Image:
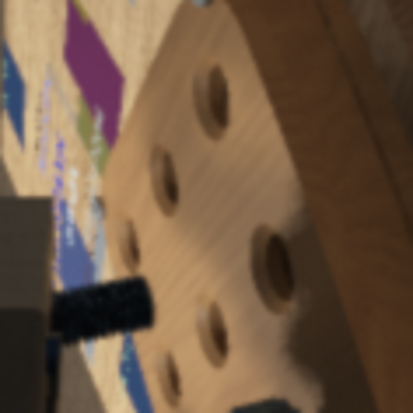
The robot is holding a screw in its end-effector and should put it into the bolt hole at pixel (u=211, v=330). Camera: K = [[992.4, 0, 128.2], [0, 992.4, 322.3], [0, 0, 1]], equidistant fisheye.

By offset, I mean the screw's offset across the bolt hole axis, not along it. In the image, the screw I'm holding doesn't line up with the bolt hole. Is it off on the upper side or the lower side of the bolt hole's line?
upper
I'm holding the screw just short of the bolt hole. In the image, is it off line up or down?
up
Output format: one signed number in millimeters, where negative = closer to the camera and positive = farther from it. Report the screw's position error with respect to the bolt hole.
-17
